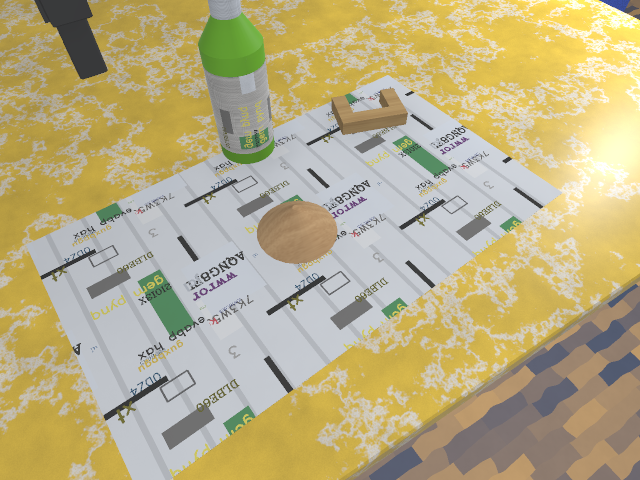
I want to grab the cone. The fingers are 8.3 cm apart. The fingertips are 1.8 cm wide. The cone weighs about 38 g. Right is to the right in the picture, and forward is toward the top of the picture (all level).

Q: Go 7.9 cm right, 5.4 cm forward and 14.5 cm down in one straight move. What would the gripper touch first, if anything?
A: The bottle
